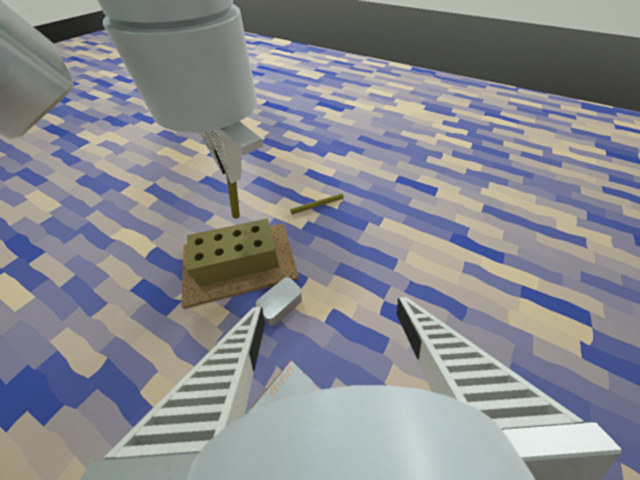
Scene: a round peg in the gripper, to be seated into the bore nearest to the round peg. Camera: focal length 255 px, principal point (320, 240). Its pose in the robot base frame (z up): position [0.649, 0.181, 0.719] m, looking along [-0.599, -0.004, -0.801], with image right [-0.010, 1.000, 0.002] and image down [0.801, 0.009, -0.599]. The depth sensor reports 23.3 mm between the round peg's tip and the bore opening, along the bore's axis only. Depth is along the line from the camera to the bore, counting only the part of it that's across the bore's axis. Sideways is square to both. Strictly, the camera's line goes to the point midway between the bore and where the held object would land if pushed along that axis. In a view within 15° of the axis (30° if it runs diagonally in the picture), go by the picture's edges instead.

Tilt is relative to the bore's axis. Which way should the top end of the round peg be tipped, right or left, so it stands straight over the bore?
It should be tipped left.
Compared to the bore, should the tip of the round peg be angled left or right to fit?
Right.
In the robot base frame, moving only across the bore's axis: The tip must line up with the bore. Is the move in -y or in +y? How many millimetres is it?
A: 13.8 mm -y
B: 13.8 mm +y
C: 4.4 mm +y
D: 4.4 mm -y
D
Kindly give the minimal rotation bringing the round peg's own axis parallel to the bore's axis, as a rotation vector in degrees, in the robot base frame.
[12, -4, 0]
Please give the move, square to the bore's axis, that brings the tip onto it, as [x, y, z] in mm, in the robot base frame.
[4.0, -4.4, 0.0]
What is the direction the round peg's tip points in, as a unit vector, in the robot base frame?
[-0.08, -0.20, -0.98]
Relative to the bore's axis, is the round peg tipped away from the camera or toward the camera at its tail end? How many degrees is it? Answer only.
toward, 9°
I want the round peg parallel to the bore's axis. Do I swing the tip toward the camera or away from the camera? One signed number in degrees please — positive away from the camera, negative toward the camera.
-9
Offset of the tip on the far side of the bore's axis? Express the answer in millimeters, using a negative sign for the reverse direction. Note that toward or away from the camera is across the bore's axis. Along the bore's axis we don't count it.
1.5
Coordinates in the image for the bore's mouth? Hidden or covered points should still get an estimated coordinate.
(236, 233)
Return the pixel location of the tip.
(236, 215)
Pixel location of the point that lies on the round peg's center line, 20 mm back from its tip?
(234, 203)
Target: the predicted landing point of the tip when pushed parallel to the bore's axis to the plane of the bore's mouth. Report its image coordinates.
(241, 230)
